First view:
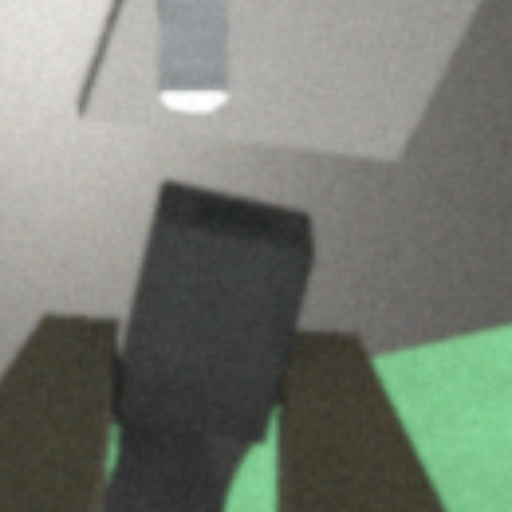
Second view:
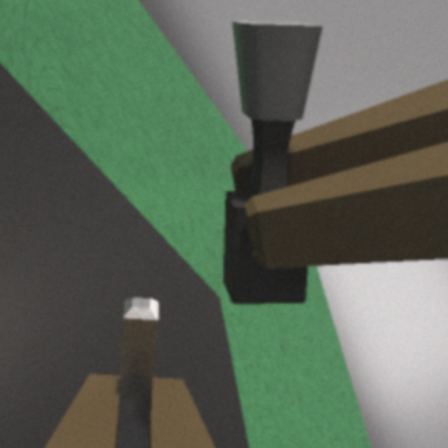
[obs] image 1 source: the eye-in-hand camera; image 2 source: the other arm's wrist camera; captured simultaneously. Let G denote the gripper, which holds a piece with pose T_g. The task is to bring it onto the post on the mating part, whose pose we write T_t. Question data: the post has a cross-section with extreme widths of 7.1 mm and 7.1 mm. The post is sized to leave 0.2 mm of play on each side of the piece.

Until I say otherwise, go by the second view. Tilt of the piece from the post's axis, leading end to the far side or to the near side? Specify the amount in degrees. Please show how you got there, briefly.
If it were straight, the piece would be seen about 60° from end-on
It's seen about 72° from end-on
Its rear end leans 72 - 60 = 12° to the far side, so its leading end points to the near side
So: 12° to the near side
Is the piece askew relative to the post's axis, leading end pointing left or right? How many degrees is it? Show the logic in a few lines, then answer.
Leading end at [263, 292]
50 mm back along its center line: [275, 33]
If it were straight, that would be at [300, 44]
The difference has a component of 22.7 px left
At about 5.58 px/mm, that's 22.7 / 5.58 = 4.1 mm
Its rear end leans asin(4.1 / 50) = 5° that way, so its leading end points right
So: 5° right
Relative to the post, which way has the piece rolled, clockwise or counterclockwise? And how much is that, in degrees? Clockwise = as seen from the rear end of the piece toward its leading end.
4° counterclockwise
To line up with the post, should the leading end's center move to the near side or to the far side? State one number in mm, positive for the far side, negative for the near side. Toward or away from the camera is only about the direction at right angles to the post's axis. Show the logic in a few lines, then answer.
The second view: leading end at [263, 292], post at [141, 302]
The first view: leading end at [236, 214], post at [191, 104]
Let g be the gap along the axis, d the offset away from the second view's camera, and s the offset to the right in the second view
s ≈ 24.9 mm
In the second view it looks 3.8 mm out along the axis: 0.85 g + 0.53 d - 0.04 s = 3.8
In the first view it looks 4.3 mm across the axis (right is positive): -0.99 d + 0.13 s = 4.3
Solving: g = 6.3 mm, d = -1.1 mm
So: 1.1
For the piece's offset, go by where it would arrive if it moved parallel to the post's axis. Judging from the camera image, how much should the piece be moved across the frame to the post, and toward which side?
24.9 mm toward the left
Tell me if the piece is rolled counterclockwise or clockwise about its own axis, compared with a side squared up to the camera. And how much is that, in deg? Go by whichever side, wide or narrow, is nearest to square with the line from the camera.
11° counterclockwise
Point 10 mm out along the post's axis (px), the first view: [191, 197]
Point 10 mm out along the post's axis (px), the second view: [144, 261]
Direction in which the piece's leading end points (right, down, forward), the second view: [-0.03, 0.93, 0.36]
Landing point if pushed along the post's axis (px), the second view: [259, 318]
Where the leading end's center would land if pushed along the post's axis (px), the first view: [237, 147]
